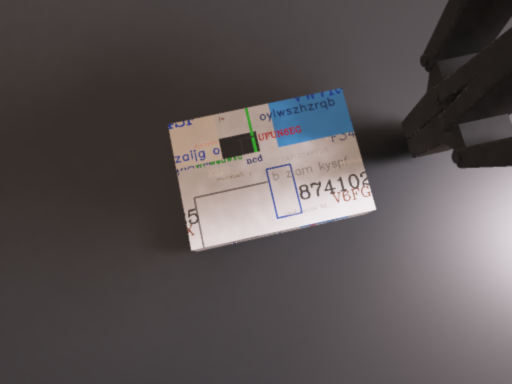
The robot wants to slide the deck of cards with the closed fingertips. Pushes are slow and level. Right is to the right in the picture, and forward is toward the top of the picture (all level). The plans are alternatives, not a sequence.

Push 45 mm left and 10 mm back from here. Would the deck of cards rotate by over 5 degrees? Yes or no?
No

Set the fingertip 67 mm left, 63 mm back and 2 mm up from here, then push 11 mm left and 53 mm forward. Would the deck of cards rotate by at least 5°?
No.

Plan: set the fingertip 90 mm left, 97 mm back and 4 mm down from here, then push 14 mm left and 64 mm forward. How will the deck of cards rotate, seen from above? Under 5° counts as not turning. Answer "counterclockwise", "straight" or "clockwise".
clockwise

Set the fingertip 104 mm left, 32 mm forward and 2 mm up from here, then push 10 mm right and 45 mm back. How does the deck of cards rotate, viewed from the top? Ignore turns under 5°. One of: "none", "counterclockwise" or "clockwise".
counterclockwise

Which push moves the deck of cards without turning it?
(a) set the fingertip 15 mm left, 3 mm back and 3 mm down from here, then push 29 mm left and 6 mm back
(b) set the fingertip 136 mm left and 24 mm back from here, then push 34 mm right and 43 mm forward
(a)

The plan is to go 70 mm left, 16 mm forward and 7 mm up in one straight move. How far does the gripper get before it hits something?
About 30 mm
